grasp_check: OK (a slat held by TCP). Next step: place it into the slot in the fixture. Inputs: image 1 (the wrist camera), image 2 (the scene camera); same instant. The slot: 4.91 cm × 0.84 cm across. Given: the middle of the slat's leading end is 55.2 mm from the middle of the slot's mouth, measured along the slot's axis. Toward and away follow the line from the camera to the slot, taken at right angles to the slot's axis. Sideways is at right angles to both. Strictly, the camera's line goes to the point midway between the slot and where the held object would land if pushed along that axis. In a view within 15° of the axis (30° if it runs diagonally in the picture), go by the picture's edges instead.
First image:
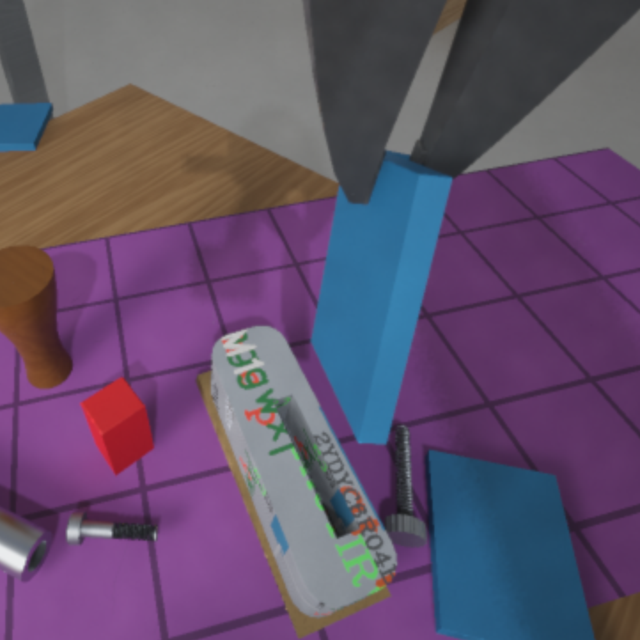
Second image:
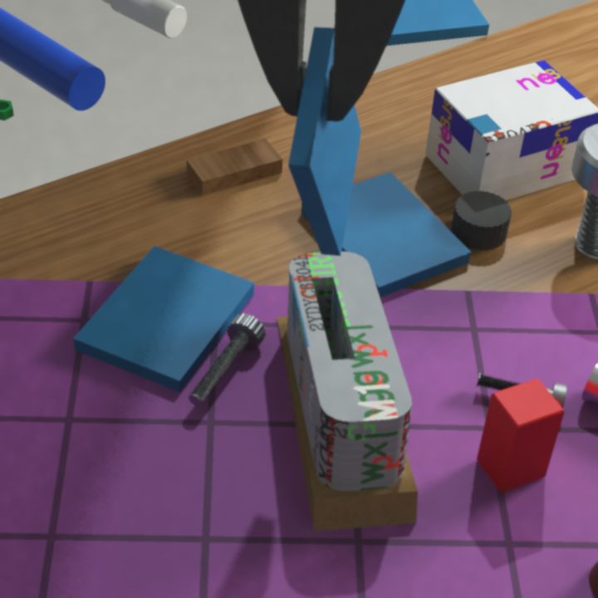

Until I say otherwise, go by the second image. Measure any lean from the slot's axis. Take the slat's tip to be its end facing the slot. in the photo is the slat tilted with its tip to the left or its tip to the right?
right
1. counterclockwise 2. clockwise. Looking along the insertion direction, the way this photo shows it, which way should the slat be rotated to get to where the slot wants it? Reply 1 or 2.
1
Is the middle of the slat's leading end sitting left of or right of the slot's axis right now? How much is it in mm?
0 mm
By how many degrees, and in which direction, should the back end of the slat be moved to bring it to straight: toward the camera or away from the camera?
31°, away from the camera
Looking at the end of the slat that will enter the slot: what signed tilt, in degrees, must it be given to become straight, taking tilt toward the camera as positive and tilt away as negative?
31°
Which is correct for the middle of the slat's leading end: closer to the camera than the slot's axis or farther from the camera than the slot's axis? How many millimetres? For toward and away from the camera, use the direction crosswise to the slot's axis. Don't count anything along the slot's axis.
2 mm closer
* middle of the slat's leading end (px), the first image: (342, 385)
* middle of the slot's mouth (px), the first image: (312, 460)
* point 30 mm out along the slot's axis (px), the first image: (329, 428)
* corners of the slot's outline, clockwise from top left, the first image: (272, 401), (292, 394), (359, 529), (336, 539)
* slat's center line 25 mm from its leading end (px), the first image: (360, 302)
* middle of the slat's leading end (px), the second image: (341, 192)
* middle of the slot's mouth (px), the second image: (332, 316)
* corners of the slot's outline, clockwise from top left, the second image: (311, 278), (333, 276), (355, 358), (332, 360)
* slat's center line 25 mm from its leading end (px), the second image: (330, 156)
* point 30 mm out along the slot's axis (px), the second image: (336, 249)
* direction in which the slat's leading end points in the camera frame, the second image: [0.17, 0.38, 0.91]
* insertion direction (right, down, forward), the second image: [-0.03, 0.80, 0.60]
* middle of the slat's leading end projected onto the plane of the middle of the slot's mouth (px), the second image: (333, 320)
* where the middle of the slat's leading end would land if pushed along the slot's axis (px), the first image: (309, 454)
